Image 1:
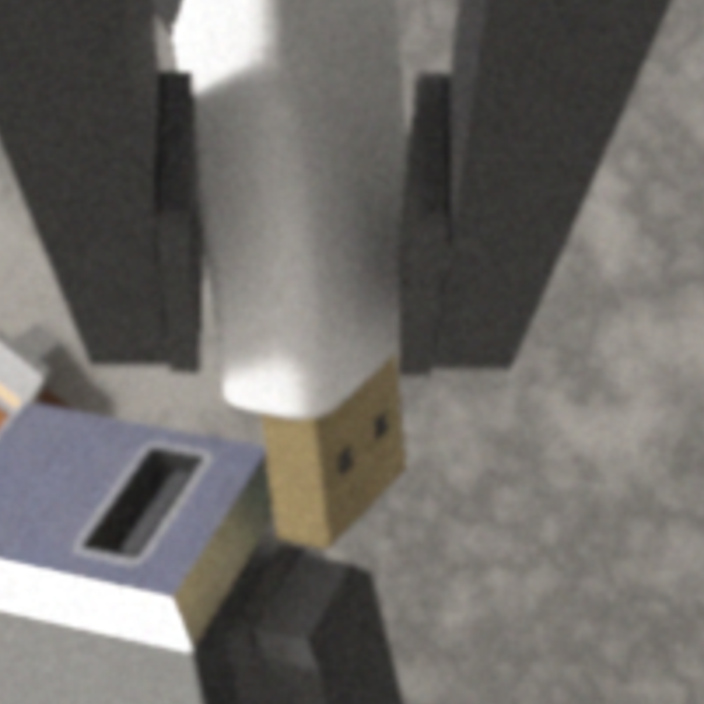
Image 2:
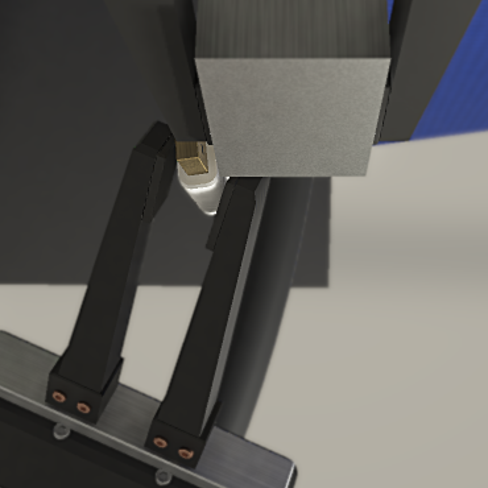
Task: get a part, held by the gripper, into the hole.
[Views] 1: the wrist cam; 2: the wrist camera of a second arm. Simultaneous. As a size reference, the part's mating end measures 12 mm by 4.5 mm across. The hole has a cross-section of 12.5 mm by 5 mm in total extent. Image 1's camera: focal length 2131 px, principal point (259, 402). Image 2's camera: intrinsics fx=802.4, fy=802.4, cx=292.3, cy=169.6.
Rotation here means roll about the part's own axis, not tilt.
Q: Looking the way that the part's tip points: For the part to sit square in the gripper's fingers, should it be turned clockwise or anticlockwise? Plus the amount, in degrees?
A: 31 deg anticlockwise
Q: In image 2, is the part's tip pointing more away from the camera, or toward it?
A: toward
